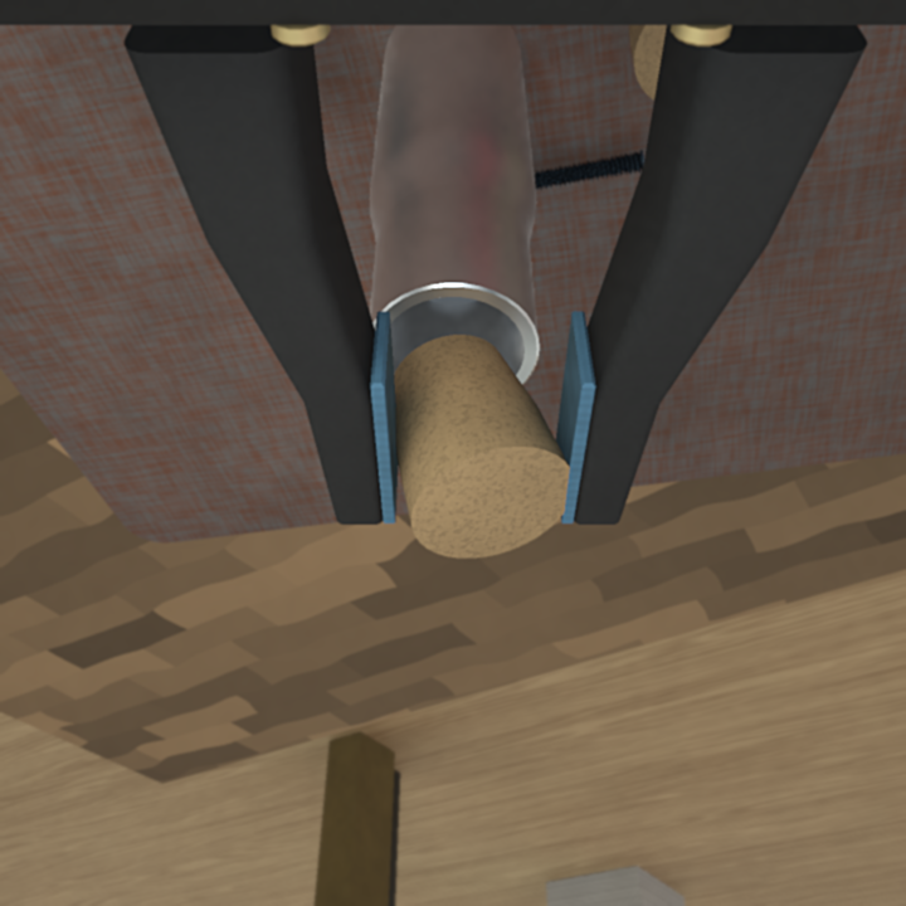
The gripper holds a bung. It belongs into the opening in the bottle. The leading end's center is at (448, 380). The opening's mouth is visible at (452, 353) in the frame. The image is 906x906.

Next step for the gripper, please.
Tilt the bung's rear end 14° left, pivoting on its leading end. Shift the bung 1 mm right and 1 mm closer to the camera. Then push it straight in.

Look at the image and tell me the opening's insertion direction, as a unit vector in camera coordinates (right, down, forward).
[0.00, -0.75, 0.66]

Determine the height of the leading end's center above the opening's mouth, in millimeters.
6

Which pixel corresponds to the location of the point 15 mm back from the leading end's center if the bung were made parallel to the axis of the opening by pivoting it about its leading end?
(448, 445)

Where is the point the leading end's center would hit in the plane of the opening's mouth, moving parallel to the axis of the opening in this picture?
(448, 357)
